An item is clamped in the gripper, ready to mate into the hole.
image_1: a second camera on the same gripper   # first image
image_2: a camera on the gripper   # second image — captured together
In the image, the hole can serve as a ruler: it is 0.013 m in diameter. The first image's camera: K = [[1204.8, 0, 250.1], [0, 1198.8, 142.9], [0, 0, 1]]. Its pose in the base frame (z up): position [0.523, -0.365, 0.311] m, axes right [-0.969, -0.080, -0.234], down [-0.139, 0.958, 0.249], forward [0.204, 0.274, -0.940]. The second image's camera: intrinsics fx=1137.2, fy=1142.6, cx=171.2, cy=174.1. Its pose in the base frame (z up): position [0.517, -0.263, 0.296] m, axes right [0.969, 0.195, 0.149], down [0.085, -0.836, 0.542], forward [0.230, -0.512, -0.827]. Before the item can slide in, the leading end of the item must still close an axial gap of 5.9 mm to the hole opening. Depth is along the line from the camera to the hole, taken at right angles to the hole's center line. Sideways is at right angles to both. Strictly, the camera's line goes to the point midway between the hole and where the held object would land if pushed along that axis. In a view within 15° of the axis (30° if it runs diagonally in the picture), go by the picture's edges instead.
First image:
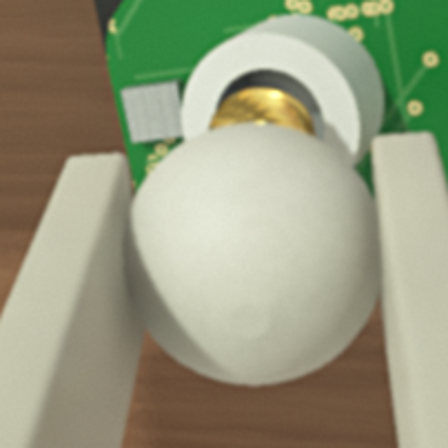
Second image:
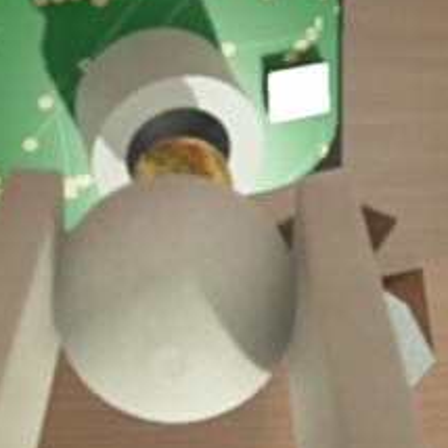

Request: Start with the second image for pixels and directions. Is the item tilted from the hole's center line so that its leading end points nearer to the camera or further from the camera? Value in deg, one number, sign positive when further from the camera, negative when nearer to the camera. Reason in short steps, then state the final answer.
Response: Leading end at [182, 183]
30 mm back along its center line: [173, 318]
If it were straight, that would be at [257, 356]
The difference has a component of 58.6 px nearer to the camera
At about 8.05 px/mm, that's 58.6 / 8.05 = 7.3 mm
Its rear end leans asin(7.3 / 30) = 14° that way, so its leading end points further from the camera
So: 14
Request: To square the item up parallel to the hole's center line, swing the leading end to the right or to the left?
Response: left
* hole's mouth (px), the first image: [268, 124]
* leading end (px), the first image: [261, 136]
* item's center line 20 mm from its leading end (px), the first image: [255, 221]
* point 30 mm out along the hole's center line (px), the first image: [169, 206]
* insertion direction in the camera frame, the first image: [0.31, -0.26, 0.92]
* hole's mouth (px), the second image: [179, 154]
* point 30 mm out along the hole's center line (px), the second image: [250, 314]
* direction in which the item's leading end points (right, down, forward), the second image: [0.03, -0.40, 0.92]
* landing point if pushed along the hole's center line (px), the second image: [170, 156]
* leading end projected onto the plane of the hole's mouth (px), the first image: [277, 123]
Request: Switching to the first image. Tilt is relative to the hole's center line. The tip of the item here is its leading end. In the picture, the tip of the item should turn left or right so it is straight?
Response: right
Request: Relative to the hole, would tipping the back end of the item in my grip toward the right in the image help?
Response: No
